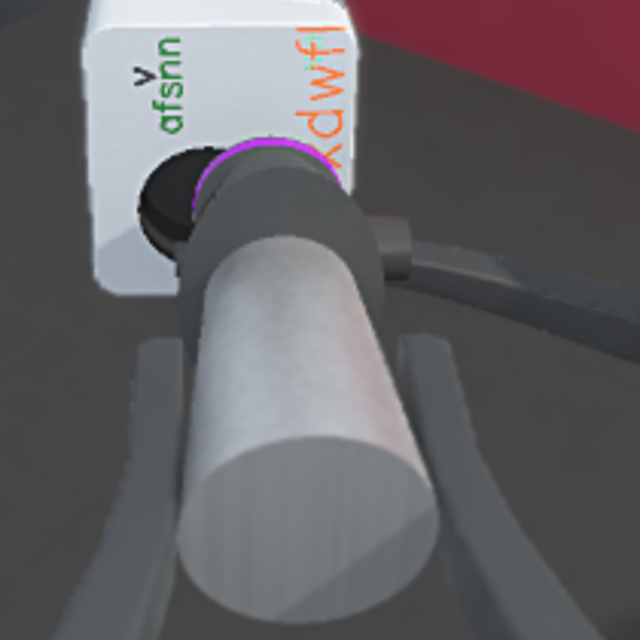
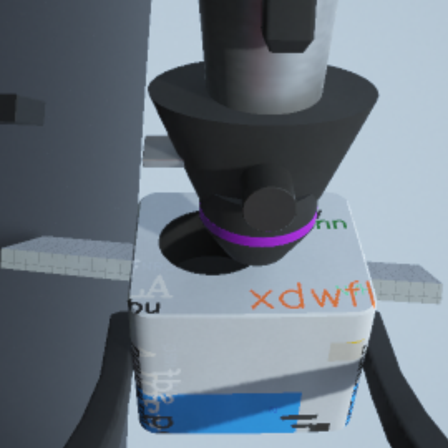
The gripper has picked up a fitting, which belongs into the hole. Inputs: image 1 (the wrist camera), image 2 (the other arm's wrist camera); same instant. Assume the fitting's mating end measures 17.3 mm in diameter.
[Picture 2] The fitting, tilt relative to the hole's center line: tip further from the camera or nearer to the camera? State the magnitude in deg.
0.0°
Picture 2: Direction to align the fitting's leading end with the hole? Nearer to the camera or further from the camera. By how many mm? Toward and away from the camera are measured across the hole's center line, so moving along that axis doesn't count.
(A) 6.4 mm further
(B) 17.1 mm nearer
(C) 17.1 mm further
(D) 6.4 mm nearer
A
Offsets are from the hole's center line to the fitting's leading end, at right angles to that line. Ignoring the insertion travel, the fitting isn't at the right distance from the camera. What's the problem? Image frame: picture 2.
It's too close to the camera.
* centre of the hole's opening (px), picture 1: (208, 209)
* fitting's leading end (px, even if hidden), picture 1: (265, 177)
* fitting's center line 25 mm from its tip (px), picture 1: (279, 292)
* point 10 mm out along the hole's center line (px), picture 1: (209, 251)
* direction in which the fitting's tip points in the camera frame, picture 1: [-0.02, -0.43, 0.90]
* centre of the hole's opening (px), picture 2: (212, 240)
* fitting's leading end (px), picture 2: (255, 246)
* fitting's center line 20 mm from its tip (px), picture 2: (262, 131)
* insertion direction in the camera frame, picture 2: [0.00, 0.83, 0.56]
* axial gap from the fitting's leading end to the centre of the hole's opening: 4.2 mm
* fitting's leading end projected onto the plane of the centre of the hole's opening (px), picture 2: (254, 267)
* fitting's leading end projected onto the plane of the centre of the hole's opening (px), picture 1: (263, 161)
